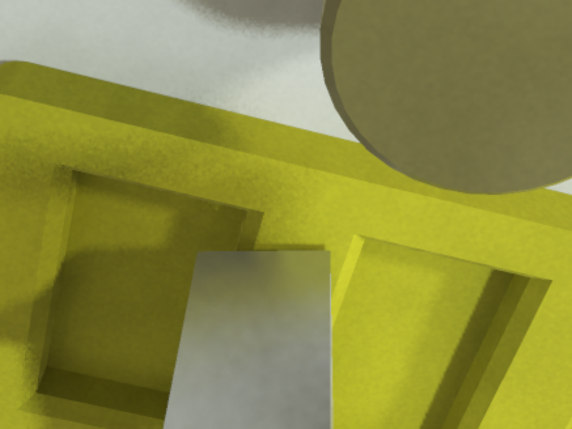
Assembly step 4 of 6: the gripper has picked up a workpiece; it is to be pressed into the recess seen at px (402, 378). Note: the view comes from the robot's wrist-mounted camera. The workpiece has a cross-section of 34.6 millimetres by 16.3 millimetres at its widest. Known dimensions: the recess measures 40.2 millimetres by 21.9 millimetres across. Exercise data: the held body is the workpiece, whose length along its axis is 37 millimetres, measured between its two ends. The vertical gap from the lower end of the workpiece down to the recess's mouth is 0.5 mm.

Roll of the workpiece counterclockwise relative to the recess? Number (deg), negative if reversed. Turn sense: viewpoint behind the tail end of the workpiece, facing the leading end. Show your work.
Across its leading end, its midline runs from [216, 348] to [324, 348]
Matched to the recess, that would run from [217, 338] to [322, 358]
So it's rolled about 16° counterclockwise
Final answer: 16

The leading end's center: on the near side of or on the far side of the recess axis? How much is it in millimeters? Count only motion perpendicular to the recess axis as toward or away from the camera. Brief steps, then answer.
Leading end at [270, 348], recess at [402, 378]
Gap along the axis ≈ 0.5 mm
Pushed straight in, it lands at [270, 345]
Its miss has a component of 26.8 px to the near side
Scale that way ≈ 5.42 px/mm
Offset = 26.8 / 5.42 = 4.9 mm
Final answer: 4.9 mm to the near side

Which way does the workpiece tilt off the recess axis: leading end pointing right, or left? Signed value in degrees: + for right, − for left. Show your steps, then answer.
Leading end at [270, 348]
10 mm back along its center line: [265, 410]
If it were straight, that would be at [262, 410]
The difference has a component of 3.0 px right
At about 8.15 px/mm, that's 3.0 / 8.15 = 0.4 mm
Its tail end leans asin(0.4 / 10) = 2° that way, so its leading end points left
Final answer: -2

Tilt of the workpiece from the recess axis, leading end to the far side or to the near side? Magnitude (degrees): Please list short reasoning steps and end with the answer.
Leading end at [270, 348]
10 mm back along its center line: [265, 410]
If it were straight, that would be at [262, 410]
The difference has a component of 0.4 px to the near side
At about 5.71 px/mm, that's 0.4 / 5.71 = 0.1 mm
Its tail end leans asin(0.1 / 10) = 1° that way, so its leading end points to the far side
Final answer: 1° to the far side

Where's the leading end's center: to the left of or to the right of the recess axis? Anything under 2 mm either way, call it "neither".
Left

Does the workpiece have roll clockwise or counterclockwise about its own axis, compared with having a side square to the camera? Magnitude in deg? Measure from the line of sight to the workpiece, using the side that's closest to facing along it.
6° counterclockwise

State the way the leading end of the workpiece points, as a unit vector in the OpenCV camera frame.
[0.00, -0.46, 0.89]

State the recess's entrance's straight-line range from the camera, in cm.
13.3 cm

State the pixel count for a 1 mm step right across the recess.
7.4
